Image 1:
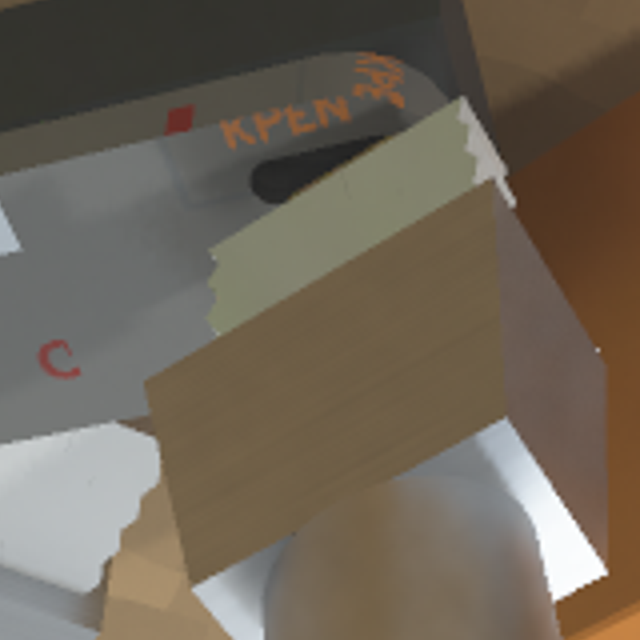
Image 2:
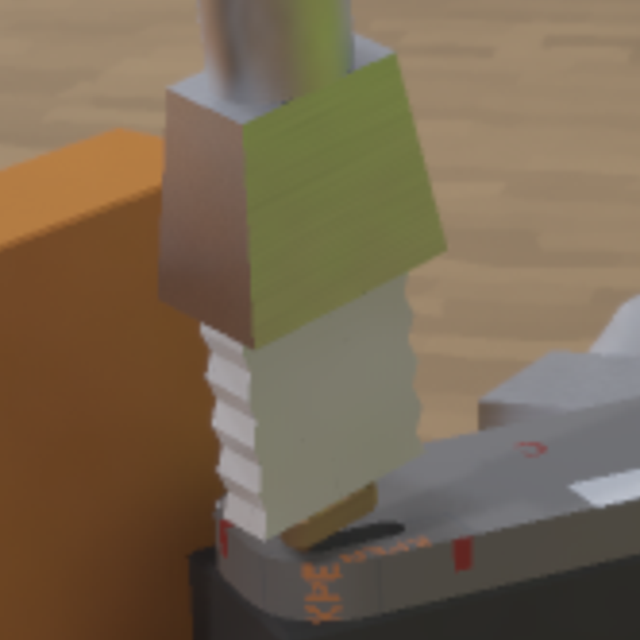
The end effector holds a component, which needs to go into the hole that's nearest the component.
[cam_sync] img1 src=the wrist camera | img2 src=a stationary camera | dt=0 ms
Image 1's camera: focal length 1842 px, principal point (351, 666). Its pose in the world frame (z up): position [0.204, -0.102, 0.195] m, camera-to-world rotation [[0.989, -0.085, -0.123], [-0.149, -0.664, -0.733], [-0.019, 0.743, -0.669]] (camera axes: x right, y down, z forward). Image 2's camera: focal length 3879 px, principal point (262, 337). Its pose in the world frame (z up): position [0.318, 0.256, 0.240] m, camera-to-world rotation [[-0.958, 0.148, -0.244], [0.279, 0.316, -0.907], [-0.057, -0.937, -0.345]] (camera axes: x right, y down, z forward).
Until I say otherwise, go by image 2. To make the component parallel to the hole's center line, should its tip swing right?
no
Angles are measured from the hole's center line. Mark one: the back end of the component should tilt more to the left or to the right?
right
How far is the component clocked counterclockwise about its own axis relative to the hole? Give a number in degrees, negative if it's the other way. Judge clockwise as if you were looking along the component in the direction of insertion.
15.8
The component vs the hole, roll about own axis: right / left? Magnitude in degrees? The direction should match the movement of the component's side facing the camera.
right, 15.8 degrees
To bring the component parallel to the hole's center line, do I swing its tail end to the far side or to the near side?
far side
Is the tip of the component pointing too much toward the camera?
No
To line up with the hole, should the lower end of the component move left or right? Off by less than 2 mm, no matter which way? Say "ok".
right
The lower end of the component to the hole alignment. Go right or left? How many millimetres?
right, 3 mm
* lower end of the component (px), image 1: (352, 184)
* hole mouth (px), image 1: (327, 170)
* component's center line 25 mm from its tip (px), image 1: (366, 300)
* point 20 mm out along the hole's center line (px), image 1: (321, 292)
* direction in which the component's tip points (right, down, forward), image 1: [-0.05, -0.61, 0.79]
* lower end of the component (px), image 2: (329, 522)
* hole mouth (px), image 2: (349, 537)
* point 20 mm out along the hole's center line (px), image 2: (342, 397)
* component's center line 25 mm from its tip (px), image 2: (312, 362)
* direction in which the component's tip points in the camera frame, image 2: [0.10, 0.86, 0.51]
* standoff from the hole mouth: 2 mm
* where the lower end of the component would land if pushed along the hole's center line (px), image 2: (330, 539)
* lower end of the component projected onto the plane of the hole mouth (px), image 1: (353, 170)
